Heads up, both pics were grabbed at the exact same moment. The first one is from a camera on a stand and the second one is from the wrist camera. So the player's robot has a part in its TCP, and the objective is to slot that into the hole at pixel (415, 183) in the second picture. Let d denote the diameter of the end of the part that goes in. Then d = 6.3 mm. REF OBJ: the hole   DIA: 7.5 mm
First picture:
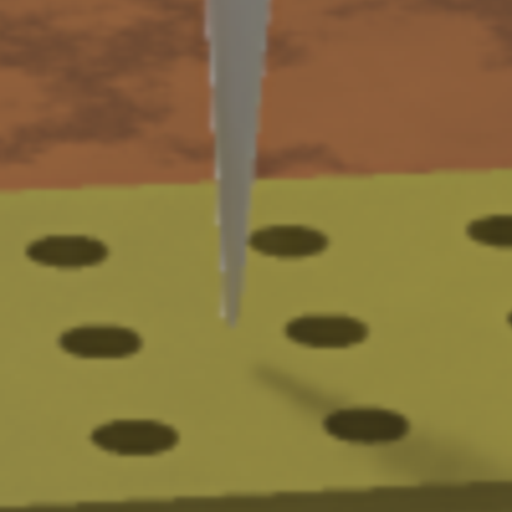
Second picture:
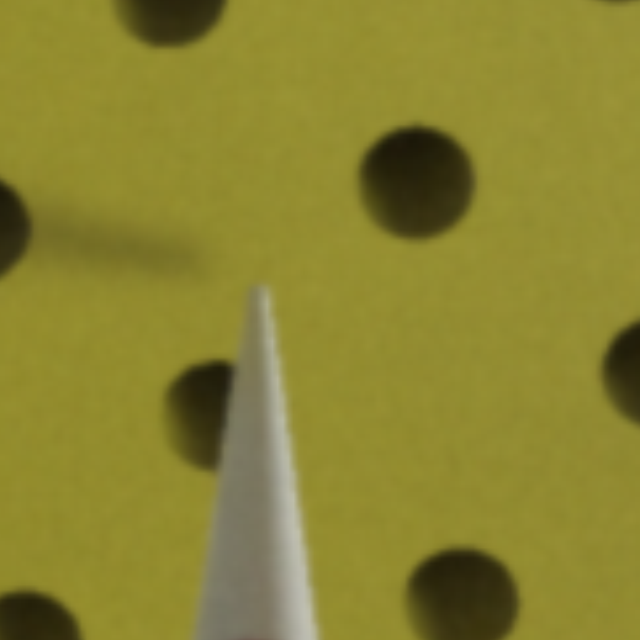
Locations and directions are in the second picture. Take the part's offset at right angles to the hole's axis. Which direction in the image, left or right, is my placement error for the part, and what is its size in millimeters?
Left, 10 mm
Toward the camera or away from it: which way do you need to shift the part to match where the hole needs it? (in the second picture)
Toward
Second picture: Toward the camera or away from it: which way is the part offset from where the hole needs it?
Away
